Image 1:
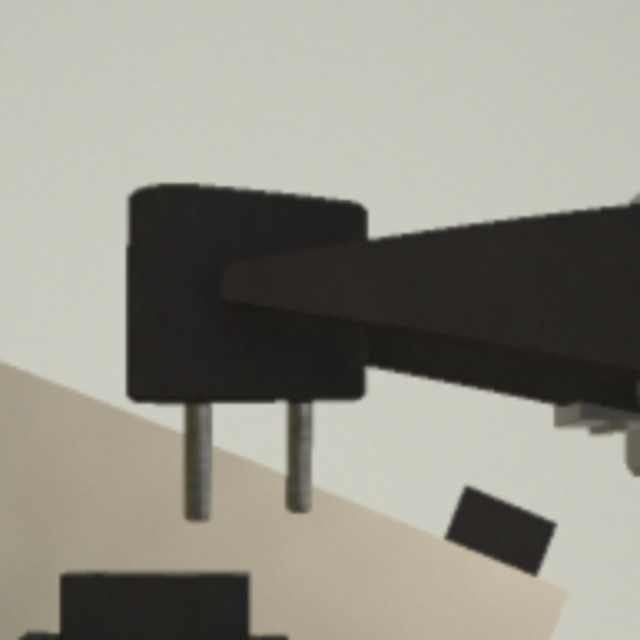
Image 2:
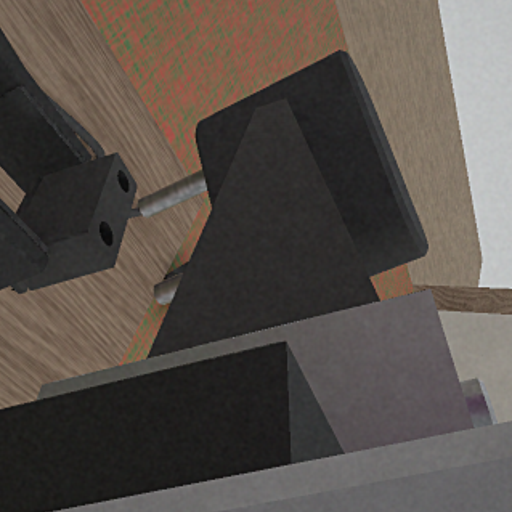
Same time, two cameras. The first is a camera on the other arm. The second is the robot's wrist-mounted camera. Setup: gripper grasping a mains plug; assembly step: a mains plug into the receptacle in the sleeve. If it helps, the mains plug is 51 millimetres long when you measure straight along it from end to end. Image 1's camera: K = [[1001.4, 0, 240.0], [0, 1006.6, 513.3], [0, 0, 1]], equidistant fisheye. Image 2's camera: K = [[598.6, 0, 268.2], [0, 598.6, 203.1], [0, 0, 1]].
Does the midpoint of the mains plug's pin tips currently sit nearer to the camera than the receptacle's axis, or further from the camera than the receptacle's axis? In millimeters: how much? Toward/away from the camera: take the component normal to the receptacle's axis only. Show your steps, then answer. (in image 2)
Image 2: tip at [150, 250], receptacle at [115, 206]
Image 1: tip at [249, 515], receptacle at [156, 573]
Let g be the gap along the axis, d the offset away from image 2's camera, and s the offset downward in image 2
s ≈ 11.1 mm
In image 2 it looks 3.7 mm out along the axis: 0.9 g + 0.43 d - 0.02 s = 3.7
In image 1 it looks 15.0 mm across the axis (right is positive): -0.78 d + 0.63 s = 15.0
Solving: g = 9.3 mm, d = -10.3 mm
Final answer: 10.3 mm nearer
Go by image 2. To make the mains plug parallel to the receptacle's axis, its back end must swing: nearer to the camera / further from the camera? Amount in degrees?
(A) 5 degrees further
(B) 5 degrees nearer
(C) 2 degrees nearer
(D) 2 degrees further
A
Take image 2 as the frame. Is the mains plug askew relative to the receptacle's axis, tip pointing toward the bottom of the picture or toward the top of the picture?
Down
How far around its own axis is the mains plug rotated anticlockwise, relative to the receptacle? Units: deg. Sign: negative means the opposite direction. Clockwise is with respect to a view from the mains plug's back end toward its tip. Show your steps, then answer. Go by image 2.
Across its tip, its midline runs from [140, 200] to [160, 305]
Matched to the receptacle, that would run from [158, 215] to [140, 292]
So it's rolled about 31° anticlockwise
Final answer: 31
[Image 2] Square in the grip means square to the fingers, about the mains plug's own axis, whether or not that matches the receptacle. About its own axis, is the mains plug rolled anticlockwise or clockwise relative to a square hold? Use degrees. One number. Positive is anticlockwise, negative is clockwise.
31
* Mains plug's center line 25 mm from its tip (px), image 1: [250, 359]
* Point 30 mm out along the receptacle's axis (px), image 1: [157, 384]
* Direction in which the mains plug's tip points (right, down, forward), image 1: [-0.01, 0.99, 0.16]
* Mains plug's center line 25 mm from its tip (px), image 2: [258, 202]
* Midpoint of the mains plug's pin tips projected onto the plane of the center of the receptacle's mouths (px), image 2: [109, 262]
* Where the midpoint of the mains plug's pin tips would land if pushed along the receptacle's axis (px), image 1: [249, 572]
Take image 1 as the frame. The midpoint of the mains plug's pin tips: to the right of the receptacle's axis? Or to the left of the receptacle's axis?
Right
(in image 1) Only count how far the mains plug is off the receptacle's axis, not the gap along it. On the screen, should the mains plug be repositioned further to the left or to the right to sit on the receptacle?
It should be repositioned further to the left.
